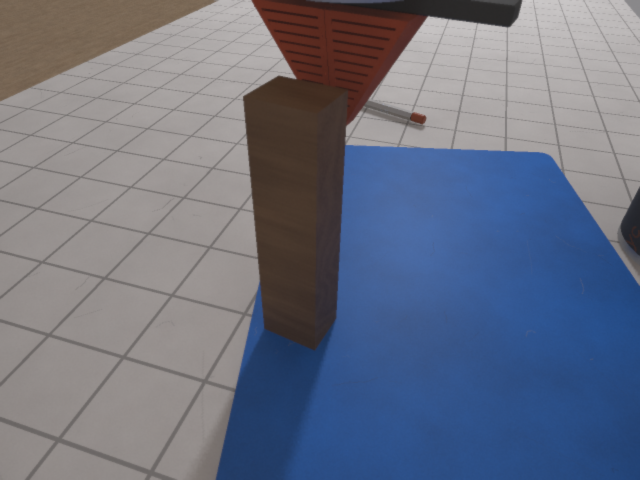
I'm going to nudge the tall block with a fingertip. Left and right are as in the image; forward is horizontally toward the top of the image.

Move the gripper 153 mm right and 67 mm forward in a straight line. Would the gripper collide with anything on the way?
No.
